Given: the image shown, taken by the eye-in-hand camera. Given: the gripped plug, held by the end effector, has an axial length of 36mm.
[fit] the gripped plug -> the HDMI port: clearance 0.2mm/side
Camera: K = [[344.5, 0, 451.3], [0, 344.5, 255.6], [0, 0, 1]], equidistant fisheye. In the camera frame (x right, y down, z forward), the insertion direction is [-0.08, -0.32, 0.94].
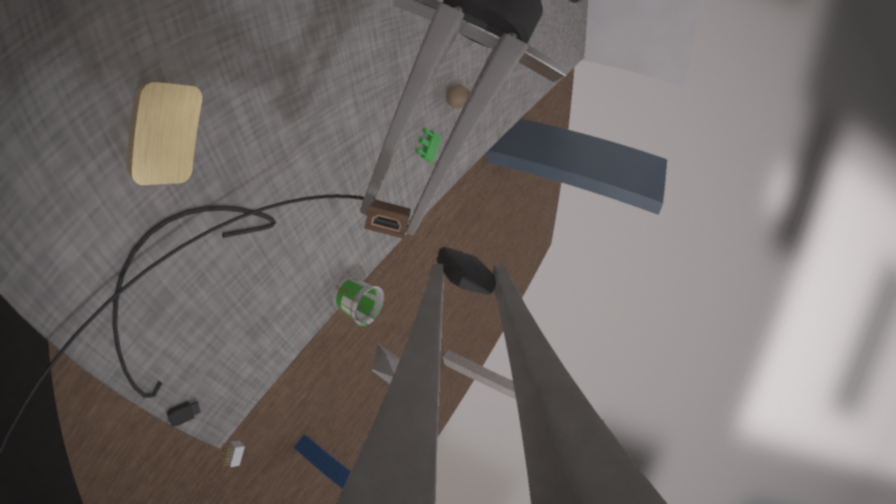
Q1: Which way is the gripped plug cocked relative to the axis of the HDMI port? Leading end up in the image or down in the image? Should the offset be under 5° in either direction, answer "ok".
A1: ok

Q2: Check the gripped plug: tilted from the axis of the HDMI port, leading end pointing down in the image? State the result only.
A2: No

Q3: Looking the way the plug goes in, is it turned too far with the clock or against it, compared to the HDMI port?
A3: With it

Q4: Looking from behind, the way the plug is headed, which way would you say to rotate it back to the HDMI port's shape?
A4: Counterclockwise.

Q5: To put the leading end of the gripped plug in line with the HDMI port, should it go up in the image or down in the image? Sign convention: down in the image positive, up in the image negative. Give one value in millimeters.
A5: -11.2

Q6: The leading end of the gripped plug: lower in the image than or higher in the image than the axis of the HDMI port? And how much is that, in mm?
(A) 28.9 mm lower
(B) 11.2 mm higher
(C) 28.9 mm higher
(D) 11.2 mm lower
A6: D

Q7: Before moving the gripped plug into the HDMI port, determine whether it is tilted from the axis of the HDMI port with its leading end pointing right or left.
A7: Left

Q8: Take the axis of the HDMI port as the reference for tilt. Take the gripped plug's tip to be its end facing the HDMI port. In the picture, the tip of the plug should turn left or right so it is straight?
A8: right
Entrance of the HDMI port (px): [386, 222]
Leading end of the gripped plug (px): [451, 252]
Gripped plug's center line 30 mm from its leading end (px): [473, 278]
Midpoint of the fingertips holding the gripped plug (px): [468, 273]
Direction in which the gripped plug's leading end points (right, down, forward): [-0.29, -0.36, 0.89]
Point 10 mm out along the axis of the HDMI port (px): [384, 227]

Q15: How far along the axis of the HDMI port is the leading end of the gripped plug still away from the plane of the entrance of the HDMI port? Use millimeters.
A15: Hard to tell when looking along the axis: probably 10 to 30 mm. A look from the side would settle it.
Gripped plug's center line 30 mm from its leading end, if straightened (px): [457, 276]
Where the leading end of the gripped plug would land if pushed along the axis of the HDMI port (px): [448, 241]
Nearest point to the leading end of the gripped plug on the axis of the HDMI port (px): [382, 232]
